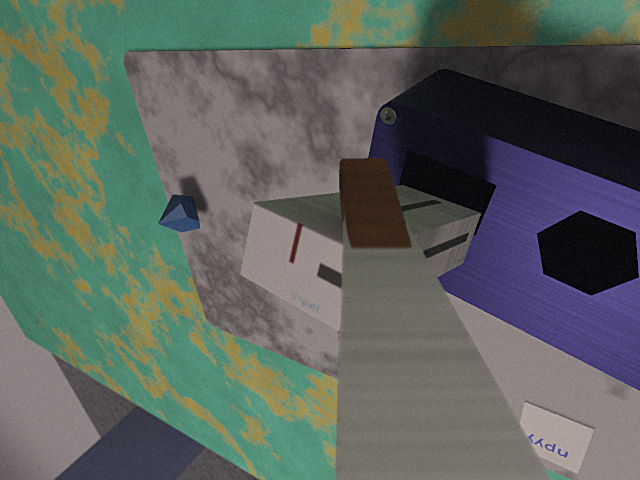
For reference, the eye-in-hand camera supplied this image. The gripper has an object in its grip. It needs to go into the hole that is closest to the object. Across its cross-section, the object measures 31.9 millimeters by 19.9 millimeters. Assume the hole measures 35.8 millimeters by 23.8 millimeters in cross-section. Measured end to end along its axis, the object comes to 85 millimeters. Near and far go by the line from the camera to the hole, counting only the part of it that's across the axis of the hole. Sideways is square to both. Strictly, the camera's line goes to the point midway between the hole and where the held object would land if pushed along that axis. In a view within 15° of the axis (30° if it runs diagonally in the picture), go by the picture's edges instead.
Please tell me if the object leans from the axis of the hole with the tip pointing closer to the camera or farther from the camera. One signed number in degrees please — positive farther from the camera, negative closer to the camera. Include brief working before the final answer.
Tip at (432, 223)
50 mm back along its center line: (367, 242)
If it were straight, that would be at (368, 298)
The difference has a component of 33.0 px closer to the camera
At about 2.29 px/mm, that's 33.0 / 2.29 = 14.4 mm
Its tail end leans asin(14.4 / 50) = 17° that way, so its tip points farther from the camera
=> 17
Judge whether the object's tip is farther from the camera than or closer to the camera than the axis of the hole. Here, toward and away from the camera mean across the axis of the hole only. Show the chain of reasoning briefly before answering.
Tip at (432, 223), hole at (441, 192)
Gap along the axis ≈ 11.3 mm
Pushed straight in, it lands at (443, 209)
Its miss has a component of 12.0 px farther from the camera
Scale that way ≈ 2.16 px/mm
Offset = 12.0 / 2.16 = 5.6 mm
=> farther
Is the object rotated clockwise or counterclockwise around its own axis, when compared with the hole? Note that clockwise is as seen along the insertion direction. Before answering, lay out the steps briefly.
Across its tip, its midline runs from (424, 246) to (440, 198)
Matched to the hole, that would run from (422, 245) to (443, 199)
So it's rolled about 6° counterclockwise
=> counterclockwise
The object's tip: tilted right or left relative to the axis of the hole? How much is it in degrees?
right, 13°
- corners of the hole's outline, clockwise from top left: (408, 149), (496, 185), (475, 235), (394, 199)
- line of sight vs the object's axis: 23°
